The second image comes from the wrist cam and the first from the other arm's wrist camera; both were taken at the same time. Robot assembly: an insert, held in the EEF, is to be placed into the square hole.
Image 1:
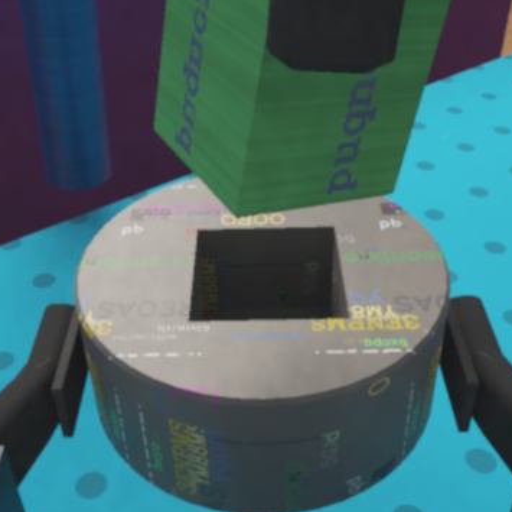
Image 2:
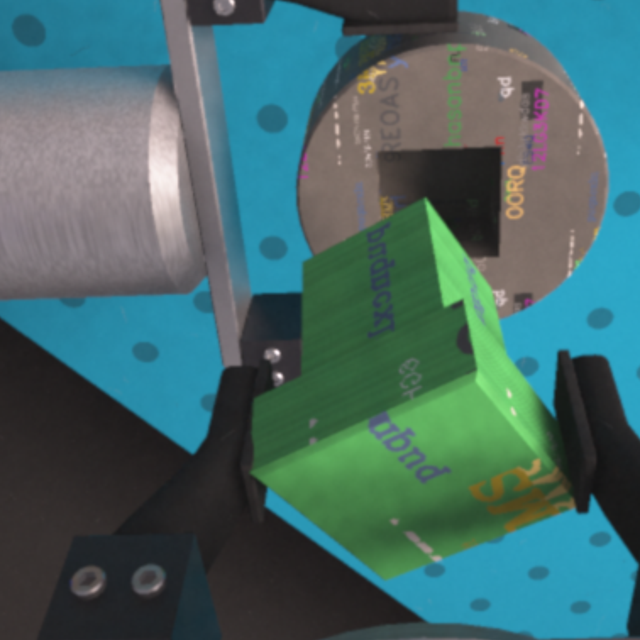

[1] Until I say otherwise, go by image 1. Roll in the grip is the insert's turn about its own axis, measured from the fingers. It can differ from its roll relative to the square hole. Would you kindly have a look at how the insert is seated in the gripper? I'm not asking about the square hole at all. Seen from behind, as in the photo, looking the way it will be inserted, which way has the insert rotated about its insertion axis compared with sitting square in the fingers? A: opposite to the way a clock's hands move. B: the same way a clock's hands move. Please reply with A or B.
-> A
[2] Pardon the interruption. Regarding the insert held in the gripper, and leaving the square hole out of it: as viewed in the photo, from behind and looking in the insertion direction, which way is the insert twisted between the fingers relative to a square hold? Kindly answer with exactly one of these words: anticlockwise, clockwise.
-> anticlockwise
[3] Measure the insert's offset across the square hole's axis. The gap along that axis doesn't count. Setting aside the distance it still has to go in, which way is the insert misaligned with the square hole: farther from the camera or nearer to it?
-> Nearer
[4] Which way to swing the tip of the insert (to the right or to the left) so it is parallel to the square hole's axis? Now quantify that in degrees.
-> Right, 10°
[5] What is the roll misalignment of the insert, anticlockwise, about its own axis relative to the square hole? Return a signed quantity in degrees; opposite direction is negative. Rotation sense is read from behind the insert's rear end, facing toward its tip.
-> 29
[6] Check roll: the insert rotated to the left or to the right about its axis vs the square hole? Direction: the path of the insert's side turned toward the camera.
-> Right
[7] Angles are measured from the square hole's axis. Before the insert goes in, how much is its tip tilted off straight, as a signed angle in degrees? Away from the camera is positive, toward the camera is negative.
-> -4°
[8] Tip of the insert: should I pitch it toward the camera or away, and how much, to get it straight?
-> Away, 4°
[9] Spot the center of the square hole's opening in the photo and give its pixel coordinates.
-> (267, 270)
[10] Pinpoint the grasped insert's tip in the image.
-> (269, 164)
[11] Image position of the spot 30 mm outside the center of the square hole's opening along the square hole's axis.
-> (264, 136)
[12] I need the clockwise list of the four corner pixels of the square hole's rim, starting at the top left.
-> (197, 229), (334, 226), (350, 318), (188, 321)
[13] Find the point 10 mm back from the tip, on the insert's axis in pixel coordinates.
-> (280, 108)
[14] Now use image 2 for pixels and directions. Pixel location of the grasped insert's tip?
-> (398, 273)
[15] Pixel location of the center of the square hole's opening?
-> (439, 206)
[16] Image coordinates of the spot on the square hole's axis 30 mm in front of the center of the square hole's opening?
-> (447, 268)
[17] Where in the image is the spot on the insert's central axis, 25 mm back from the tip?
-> (409, 358)
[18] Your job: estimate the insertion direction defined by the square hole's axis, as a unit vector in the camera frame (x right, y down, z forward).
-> [0.00, -0.51, 0.86]
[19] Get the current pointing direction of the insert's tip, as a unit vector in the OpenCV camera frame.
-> [-0.07, -0.66, 0.75]
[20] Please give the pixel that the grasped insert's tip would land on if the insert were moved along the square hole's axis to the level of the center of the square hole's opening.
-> (397, 209)
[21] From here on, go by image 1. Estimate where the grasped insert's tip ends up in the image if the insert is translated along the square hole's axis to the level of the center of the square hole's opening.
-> (271, 303)
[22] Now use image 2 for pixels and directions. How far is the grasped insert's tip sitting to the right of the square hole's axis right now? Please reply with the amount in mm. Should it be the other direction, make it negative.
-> -10.3
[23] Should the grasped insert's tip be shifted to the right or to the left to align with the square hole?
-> Right
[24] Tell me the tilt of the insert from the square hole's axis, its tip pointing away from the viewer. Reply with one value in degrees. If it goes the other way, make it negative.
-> -11
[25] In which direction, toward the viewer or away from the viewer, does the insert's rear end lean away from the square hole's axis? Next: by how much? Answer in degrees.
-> Away, 11°
